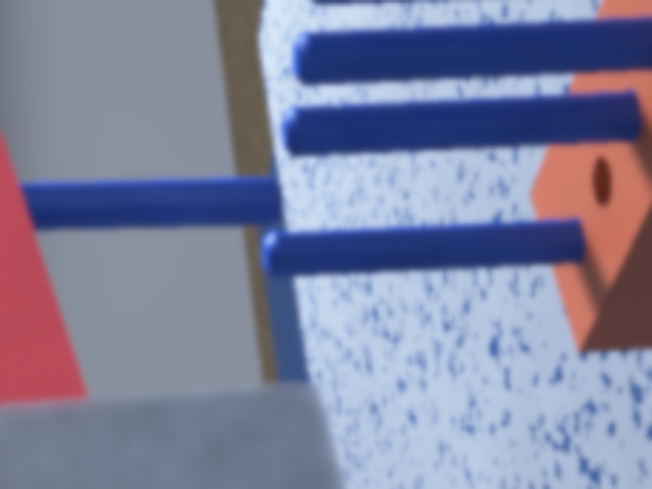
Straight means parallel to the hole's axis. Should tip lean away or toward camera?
away
